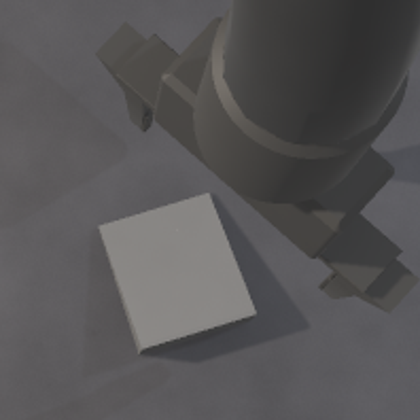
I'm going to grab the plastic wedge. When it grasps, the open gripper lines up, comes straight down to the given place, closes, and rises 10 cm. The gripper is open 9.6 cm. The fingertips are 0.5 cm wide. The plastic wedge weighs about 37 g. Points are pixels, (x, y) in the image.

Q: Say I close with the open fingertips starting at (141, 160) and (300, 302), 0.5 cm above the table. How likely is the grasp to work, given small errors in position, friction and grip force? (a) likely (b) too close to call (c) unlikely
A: c
